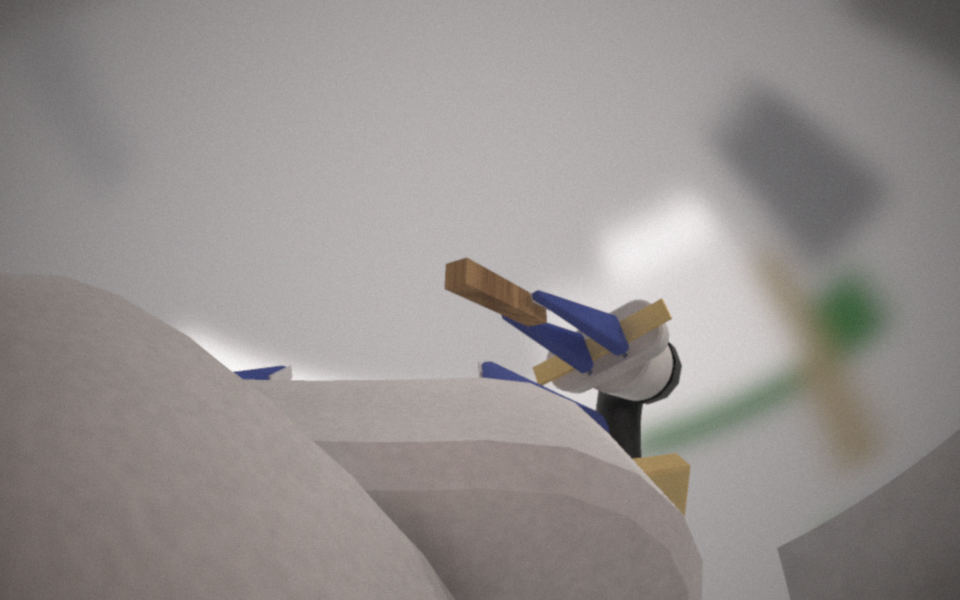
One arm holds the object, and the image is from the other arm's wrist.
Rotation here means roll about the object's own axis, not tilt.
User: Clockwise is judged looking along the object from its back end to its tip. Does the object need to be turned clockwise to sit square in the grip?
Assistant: Yes
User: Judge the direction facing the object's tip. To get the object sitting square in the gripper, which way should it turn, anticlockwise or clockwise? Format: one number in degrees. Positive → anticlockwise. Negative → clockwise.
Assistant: +19
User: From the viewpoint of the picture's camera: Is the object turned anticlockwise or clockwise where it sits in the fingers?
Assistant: Clockwise
